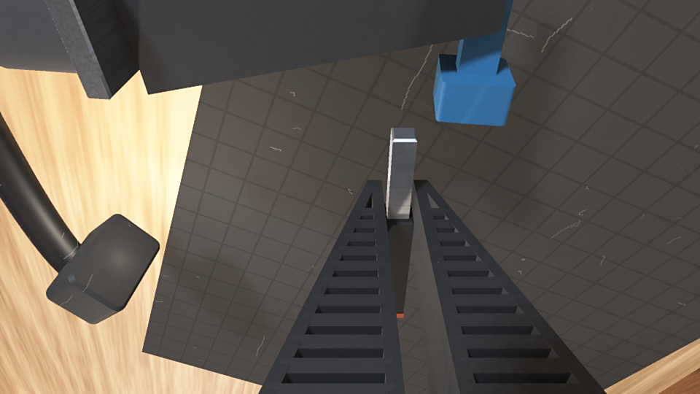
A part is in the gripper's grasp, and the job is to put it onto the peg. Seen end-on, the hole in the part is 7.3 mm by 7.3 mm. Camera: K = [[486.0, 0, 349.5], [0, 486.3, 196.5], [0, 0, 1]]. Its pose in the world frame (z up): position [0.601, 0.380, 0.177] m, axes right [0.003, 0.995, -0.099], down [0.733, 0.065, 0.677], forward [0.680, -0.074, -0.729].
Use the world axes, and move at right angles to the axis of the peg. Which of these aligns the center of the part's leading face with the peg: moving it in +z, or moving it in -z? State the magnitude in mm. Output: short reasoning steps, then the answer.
Move right ≈ -16.7 mm, along [0.00, 0.99, 0.10]
Move away from the camera ≈ -4.8 mm, along [0.03, 0.10, -0.99]
z: -16.7 × 0.1 + -4.8 × -0.99 = 3.1 mm
Answer: +z, 3.1 mm
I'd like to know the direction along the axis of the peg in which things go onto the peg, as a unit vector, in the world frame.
[1.00, 0.00, 0.03]
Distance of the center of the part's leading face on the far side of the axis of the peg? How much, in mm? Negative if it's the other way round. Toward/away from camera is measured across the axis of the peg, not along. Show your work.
Leading end at [467, 108], peg at [404, 133]
Gap along the axis ≈ 7.5 mm
Pushed straight on, it lands at [463, 130]
Its miss has a component of 9.1 px away from the camera
Scale that way ≈ 1.9 px/mm
Offset = 9.1 / 1.9 = 4.8 mm
Answer: 4.8
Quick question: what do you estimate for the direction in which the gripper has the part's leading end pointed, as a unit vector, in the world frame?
[1.00, -0.03, 0.08]
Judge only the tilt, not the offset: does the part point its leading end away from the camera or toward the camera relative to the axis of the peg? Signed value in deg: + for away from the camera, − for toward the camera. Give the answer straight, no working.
-3
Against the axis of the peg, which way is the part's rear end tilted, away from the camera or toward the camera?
Away
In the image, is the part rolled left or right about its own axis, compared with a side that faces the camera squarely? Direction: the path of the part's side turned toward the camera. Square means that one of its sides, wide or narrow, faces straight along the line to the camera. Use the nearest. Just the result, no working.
Right
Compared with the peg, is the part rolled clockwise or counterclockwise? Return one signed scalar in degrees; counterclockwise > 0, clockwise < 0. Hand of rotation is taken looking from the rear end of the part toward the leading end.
-5
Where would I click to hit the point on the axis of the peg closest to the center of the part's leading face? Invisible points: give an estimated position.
[406, 110]
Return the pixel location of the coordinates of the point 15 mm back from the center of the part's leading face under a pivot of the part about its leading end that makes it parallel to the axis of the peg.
[476, 57]
